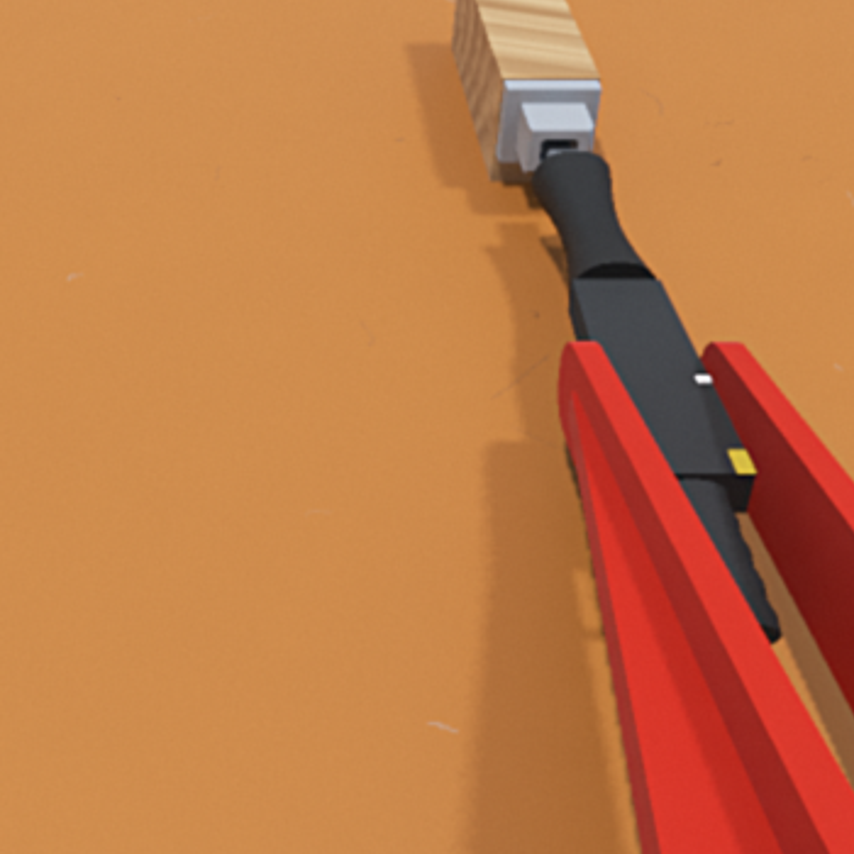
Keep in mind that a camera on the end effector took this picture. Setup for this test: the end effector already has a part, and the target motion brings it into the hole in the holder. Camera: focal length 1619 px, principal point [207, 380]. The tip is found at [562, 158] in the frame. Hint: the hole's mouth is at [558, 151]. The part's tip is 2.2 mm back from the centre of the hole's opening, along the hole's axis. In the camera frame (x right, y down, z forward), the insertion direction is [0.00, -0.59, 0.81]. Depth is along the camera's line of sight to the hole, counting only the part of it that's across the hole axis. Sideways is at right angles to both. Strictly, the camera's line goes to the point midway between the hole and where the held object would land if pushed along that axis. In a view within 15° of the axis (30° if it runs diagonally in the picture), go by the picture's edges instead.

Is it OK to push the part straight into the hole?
Yes. It's lined up and straight, so guide it straight in.
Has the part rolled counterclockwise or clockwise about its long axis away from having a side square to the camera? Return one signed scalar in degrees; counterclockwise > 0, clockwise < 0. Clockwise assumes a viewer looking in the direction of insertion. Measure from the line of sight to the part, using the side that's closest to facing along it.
-25
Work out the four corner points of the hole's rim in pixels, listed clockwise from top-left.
[541, 139], [579, 139], [576, 162], [538, 162]
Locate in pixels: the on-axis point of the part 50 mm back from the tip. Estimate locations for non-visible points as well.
[650, 391]
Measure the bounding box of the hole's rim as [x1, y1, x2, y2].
[538, 139, 579, 162]
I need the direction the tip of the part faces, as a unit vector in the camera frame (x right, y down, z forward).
[0.00, -0.59, 0.81]
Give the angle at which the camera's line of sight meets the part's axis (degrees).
30°
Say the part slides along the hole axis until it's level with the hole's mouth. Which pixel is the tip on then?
[559, 150]
